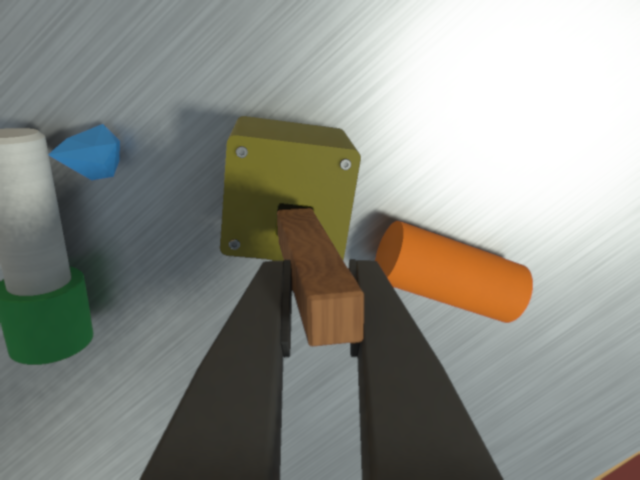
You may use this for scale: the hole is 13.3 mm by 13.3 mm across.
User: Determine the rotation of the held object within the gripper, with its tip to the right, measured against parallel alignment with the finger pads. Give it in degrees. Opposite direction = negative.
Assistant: -10

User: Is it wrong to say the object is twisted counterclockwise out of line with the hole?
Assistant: No

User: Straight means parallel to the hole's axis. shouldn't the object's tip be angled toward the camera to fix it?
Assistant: yes

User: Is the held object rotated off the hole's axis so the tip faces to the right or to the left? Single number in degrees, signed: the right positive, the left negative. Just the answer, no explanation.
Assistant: -6

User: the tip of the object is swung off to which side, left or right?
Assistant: left

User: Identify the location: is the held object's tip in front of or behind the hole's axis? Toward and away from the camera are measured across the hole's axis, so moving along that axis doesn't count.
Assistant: In front

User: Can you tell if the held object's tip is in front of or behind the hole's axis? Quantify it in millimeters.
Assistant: In front, 2 mm

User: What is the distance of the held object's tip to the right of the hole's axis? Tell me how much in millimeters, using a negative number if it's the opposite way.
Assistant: 0
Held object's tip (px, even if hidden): x=295, y=226
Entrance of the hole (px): x=294, y=221
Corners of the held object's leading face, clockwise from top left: x=279, y=212, x=310, y=210, x=310, y=239, x=280, y=241
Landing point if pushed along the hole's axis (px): x=294, y=217
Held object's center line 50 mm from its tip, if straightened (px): x=301, y=292
